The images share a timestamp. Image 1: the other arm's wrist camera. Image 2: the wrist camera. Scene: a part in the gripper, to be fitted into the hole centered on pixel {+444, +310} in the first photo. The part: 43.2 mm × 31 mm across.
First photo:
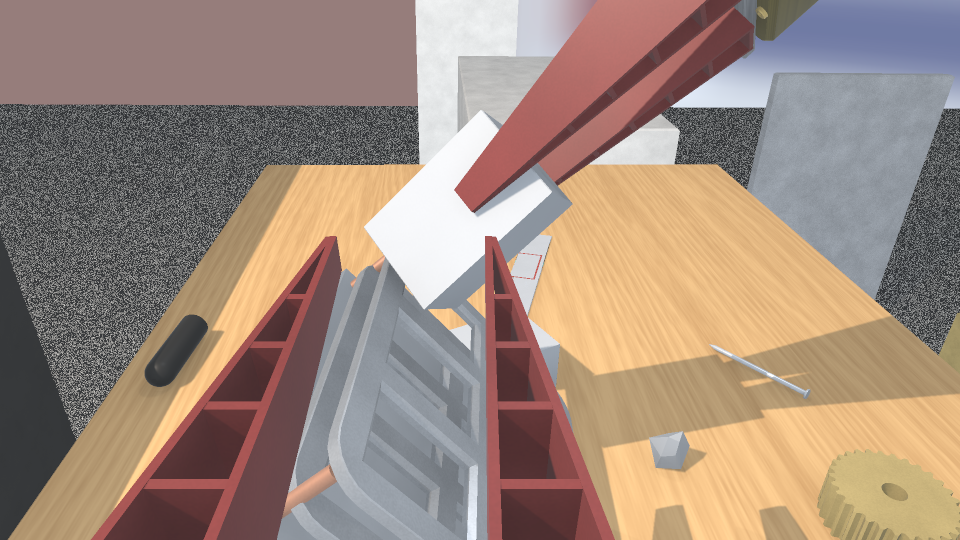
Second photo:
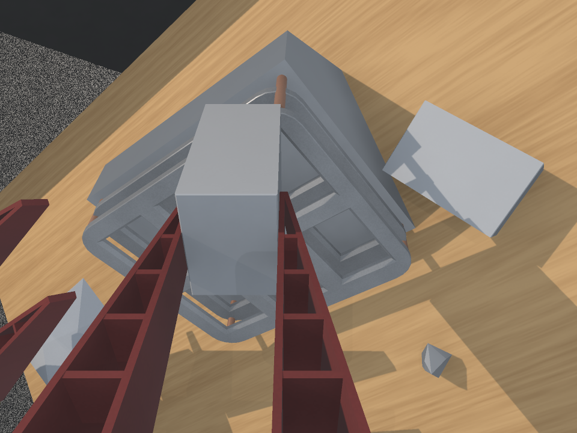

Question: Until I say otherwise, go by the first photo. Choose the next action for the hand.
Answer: Tilt the part's rear end 5° down in the image and 4° closer to the camera, pivoting on its leading end. Twist it 37° counterclockwise, as seen from its rear end. Shift the part 23 mm down in the image and 9 mm farther from the camera. Then guide it straight in.

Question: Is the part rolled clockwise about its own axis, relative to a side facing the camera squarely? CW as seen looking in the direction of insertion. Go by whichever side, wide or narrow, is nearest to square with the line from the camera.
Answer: yes
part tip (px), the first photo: (411, 269)
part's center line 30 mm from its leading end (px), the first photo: (461, 221)
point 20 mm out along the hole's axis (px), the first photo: (479, 284)
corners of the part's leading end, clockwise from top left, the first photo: (363, 227), (400, 234), (456, 309), (423, 310)
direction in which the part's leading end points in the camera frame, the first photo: [-0.71, 0.65, 0.26]
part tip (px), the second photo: (245, 149)
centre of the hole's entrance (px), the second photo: (280, 180)
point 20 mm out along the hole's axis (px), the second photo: (278, 208)
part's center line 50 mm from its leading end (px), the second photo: (235, 217)
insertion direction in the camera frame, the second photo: [0.03, -0.68, 0.74]
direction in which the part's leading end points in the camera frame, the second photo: [0.00, -0.60, 0.80]
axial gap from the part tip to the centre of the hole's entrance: 3 mm
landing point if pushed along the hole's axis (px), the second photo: (246, 146)
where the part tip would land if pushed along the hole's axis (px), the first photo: (406, 273)
